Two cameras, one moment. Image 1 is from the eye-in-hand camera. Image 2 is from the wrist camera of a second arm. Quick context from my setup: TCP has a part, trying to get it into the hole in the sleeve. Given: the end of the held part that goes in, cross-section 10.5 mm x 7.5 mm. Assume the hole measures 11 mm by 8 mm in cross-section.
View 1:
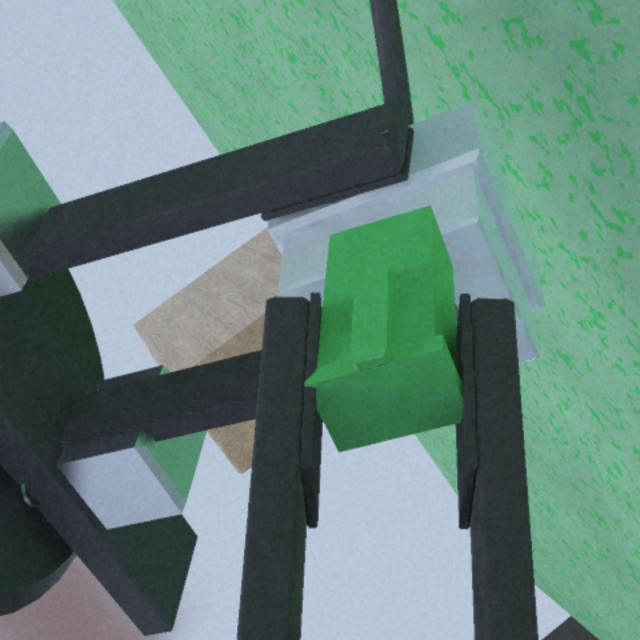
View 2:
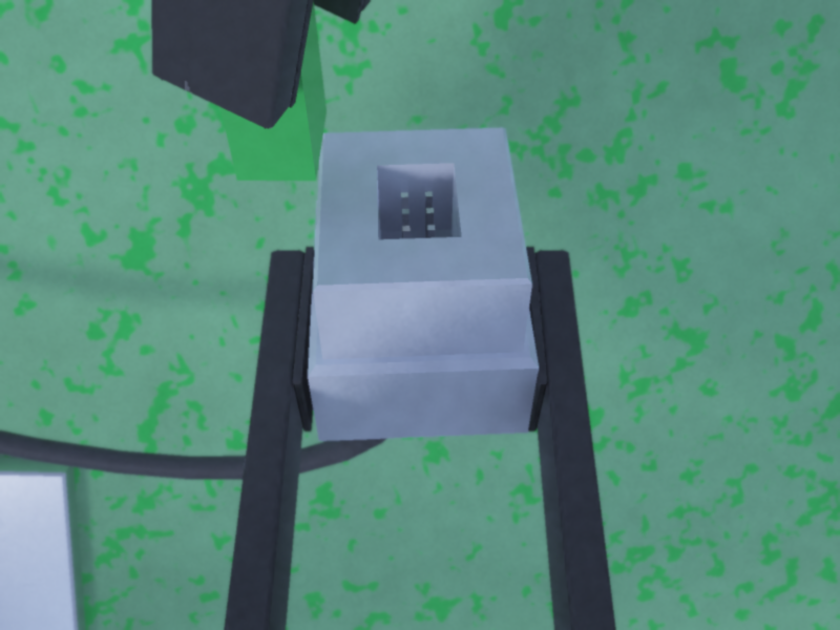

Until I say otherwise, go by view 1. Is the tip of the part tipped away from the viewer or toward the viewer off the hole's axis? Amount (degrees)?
0 deg
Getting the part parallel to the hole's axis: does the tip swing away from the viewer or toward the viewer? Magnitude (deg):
0 deg
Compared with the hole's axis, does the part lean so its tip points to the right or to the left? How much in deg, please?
right, 1 deg
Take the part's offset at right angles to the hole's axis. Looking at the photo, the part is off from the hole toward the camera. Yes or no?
Yes
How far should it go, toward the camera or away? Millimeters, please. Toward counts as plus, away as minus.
-13.2 mm
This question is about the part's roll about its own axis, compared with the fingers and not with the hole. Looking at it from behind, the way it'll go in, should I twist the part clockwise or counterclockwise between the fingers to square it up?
clockwise
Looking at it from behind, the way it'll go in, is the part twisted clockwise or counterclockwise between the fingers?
counterclockwise
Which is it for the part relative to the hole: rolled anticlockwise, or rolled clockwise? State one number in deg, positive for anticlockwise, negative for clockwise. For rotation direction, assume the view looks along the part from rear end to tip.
-4
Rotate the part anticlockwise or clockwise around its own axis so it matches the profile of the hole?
anticlockwise
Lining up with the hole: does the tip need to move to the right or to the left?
right
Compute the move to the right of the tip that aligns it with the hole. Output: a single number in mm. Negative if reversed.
1.9
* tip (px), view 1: (392, 249)
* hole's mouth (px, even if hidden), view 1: (412, 326)
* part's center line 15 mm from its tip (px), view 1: (390, 339)
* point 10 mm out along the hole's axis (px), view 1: (414, 383)
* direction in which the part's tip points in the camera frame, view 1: [0.02, -0.64, 0.77]
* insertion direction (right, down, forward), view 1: [-0.01, -0.65, 0.76]
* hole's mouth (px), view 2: (417, 199)
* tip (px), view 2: (283, 146)
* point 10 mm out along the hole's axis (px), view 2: (417, 118)
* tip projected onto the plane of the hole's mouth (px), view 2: (289, 184)
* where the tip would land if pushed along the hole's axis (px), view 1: (391, 224)
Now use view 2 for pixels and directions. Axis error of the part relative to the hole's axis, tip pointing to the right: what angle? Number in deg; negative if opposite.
1
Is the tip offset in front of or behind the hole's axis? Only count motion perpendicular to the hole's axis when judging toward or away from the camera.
behind
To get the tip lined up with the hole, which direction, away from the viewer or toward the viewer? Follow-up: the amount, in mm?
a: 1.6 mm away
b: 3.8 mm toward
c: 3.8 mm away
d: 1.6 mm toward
b
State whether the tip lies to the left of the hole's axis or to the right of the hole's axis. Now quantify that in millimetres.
left, 12.8 mm
